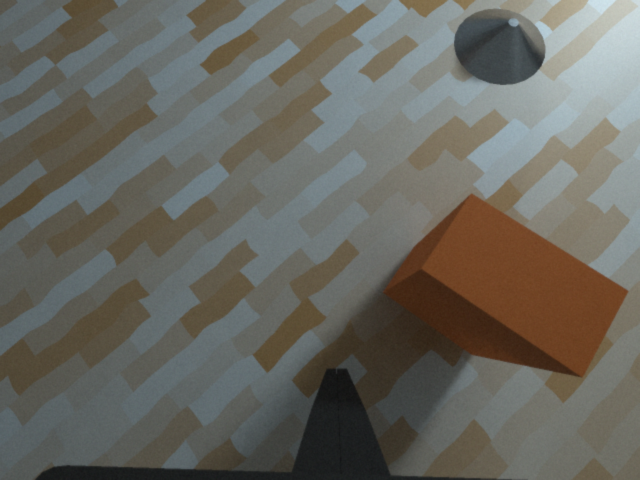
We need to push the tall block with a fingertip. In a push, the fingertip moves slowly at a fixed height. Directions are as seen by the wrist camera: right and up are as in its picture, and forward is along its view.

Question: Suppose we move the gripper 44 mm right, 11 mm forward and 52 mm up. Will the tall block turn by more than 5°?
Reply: Yes

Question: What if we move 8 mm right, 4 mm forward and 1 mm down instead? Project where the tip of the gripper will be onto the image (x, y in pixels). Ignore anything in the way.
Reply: [352, 374]

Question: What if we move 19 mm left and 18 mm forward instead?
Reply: [297, 362]

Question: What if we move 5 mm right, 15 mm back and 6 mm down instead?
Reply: [348, 402]

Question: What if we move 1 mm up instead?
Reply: [336, 372]

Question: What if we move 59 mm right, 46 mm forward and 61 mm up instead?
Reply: [432, 244]

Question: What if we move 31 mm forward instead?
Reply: [333, 354]
